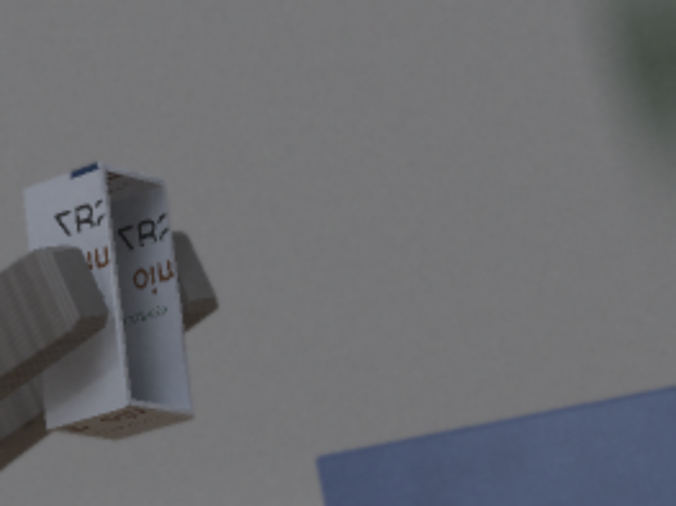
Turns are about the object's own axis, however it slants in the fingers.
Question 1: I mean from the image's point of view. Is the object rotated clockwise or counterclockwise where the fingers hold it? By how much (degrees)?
13° clockwise
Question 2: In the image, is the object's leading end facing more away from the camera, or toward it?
Toward
